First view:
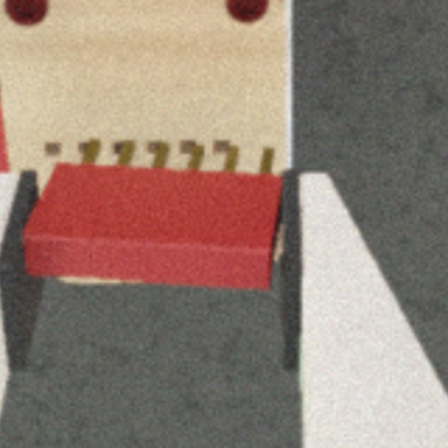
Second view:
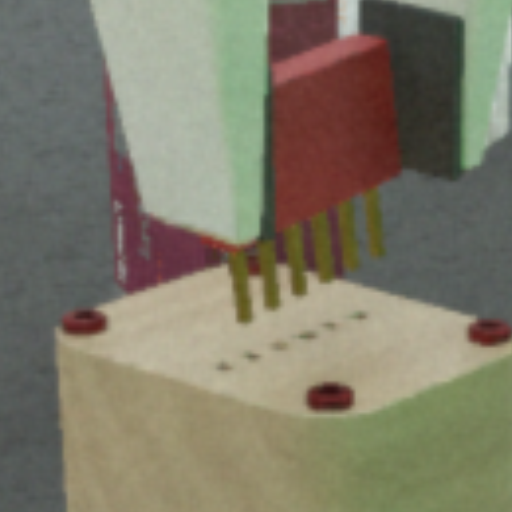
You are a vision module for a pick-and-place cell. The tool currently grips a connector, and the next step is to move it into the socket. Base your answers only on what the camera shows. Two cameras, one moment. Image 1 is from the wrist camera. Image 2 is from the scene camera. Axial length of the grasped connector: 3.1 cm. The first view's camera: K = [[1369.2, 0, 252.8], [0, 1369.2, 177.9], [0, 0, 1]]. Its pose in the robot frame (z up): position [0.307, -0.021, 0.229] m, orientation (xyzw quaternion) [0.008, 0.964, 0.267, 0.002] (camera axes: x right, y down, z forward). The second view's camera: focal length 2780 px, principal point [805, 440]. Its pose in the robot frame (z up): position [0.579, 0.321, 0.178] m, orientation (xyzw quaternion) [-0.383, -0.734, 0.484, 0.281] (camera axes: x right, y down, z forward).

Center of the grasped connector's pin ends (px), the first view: [182, 147]
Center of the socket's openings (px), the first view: [137, 148]
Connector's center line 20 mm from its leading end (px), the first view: [159, 219]
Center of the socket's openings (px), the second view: [293, 340]
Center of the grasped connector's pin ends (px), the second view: [313, 287]
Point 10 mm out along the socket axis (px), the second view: [291, 267]
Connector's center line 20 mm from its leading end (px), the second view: [296, 146]
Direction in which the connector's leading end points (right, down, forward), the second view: [0.03, 0.89, 0.45]
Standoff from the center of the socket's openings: 4.8 mm
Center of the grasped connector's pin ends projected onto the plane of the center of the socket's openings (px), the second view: [314, 321]
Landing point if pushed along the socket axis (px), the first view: [183, 131]
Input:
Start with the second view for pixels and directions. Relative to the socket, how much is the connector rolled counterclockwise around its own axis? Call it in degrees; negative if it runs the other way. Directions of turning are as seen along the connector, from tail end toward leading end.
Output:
-1
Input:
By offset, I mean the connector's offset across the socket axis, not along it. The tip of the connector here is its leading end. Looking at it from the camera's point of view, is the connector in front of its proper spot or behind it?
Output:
behind
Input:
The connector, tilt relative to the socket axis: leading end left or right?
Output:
Right
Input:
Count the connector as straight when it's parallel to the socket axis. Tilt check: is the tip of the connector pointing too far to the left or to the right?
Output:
right
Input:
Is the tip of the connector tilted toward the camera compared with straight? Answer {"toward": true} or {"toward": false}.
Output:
{"toward": false}
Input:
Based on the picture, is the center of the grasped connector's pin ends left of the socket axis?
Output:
No
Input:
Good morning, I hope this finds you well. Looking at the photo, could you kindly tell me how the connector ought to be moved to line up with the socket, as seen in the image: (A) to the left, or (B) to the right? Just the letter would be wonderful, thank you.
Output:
A
